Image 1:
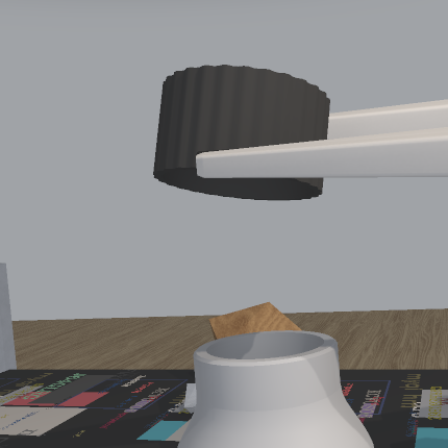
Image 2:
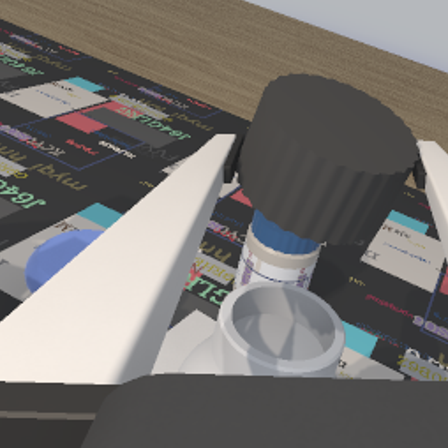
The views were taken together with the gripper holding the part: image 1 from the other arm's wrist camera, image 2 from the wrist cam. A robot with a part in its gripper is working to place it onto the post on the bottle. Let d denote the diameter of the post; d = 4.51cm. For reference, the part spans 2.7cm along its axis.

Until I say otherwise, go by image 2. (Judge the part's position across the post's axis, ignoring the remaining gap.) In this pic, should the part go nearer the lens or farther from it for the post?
Nearer

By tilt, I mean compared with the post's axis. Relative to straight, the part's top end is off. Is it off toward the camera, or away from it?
toward

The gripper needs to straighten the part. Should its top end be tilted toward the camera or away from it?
away

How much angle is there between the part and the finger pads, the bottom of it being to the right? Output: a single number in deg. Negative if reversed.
-20
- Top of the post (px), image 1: [265, 344]
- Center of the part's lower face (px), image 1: [238, 185]
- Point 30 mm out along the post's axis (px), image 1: [257, 249]
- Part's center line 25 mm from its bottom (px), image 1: [246, 104]
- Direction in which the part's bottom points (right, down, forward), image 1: [-0.09, 0.99, -0.07]
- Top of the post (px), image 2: [284, 320]
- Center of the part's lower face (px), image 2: [310, 187]
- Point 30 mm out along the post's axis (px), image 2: [306, 248]
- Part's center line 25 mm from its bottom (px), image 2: [340, 126]
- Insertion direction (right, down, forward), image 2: [-0.27, 0.90, 0.34]
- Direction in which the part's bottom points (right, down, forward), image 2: [-0.37, 0.79, 0.48]
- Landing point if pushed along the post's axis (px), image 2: [273, 309]
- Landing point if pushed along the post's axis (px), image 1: [251, 348]
